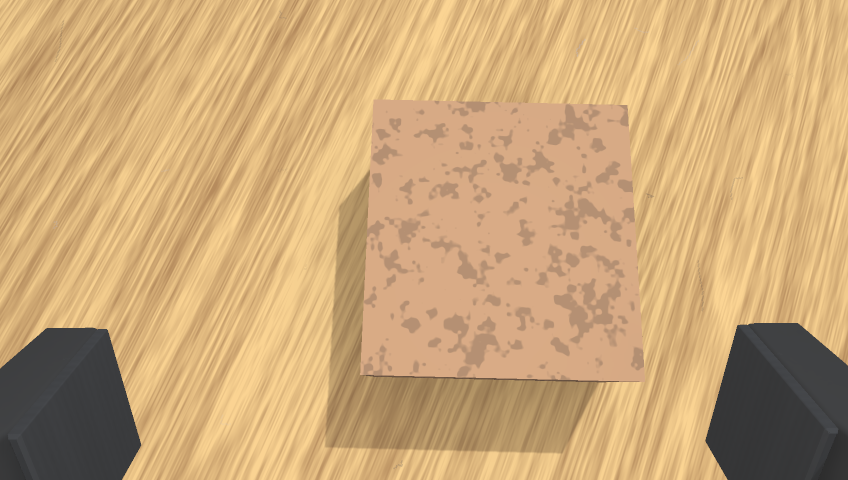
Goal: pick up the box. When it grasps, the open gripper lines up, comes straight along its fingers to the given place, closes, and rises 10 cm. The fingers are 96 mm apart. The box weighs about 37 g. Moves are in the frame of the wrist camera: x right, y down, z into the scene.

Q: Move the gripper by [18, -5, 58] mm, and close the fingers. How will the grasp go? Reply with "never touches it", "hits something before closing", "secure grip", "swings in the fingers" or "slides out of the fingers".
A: secure grip

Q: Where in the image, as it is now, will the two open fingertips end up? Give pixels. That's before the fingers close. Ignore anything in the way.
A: [306, 312] and [674, 310]

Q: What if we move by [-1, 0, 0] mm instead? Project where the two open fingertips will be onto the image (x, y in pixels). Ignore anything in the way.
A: [120, 389] and [712, 385]

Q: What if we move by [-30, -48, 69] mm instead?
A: [145, 152] and [489, 150]
